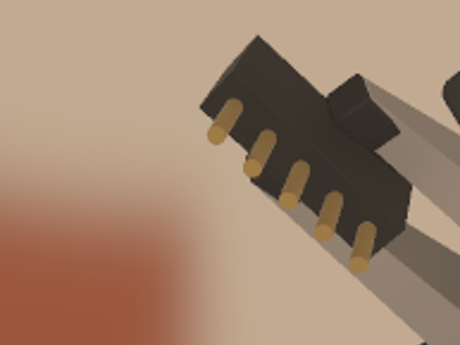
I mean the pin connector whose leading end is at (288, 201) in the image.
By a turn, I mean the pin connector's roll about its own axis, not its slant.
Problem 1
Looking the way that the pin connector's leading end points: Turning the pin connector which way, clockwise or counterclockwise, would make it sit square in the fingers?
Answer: counterclockwise
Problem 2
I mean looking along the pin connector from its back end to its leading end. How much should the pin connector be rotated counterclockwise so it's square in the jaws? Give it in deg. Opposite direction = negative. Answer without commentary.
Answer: +8
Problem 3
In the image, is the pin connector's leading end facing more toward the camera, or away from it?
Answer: toward
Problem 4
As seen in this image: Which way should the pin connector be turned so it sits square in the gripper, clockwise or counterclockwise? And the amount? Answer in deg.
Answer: clockwise, 8 deg
